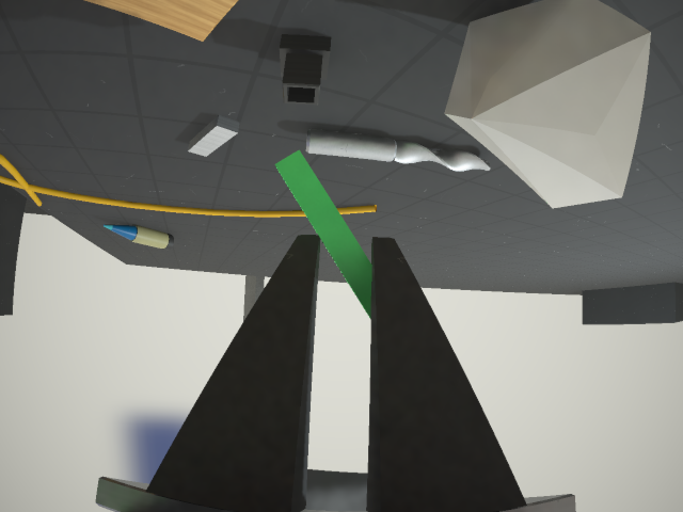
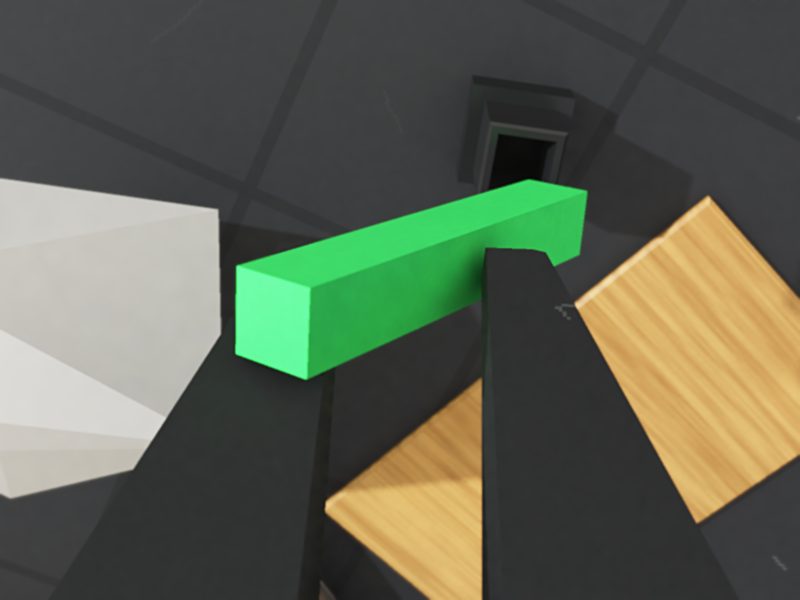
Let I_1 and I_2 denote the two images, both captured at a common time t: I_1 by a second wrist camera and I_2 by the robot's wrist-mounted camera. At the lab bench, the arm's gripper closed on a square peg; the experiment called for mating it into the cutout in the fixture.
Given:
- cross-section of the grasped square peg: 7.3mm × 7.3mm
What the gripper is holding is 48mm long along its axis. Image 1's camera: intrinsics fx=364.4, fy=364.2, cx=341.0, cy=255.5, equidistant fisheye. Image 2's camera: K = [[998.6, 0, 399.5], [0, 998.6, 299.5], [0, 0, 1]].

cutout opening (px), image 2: [522, 166]
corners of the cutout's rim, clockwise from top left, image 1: [286, 86], [315, 88], [314, 103], [287, 101]
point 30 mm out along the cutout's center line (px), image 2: [546, 253]
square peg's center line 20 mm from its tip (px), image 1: [327, 223]
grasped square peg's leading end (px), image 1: [288, 161]
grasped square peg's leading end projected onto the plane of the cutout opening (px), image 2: [535, 161]
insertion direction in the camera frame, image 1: [0.04, -0.99, 0.15]
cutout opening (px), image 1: [300, 95]
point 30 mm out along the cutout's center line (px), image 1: [292, 192]
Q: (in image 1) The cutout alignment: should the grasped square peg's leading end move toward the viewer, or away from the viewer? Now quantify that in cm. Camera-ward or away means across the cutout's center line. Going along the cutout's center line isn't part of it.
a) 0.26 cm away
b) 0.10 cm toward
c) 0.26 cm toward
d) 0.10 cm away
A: b
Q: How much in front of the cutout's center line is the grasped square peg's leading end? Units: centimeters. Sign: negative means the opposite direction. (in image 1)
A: -0.10
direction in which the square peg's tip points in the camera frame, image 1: [-0.53, -0.85, 0.02]
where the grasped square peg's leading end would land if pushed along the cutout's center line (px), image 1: [295, 96]
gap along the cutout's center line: 2.08 cm
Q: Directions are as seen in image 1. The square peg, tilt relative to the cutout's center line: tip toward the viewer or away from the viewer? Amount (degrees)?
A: 1° toward
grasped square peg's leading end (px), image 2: [553, 216]
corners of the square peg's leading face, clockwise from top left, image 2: [528, 179], [587, 191], [579, 254], [522, 241]
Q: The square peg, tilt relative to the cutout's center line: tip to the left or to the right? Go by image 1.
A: left
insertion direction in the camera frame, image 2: [0.02, -0.43, 0.90]
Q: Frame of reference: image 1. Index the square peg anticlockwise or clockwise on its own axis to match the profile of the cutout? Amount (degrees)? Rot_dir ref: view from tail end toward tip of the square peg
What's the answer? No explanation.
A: 6° clockwise
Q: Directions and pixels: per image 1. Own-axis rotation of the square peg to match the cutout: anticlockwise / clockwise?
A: clockwise
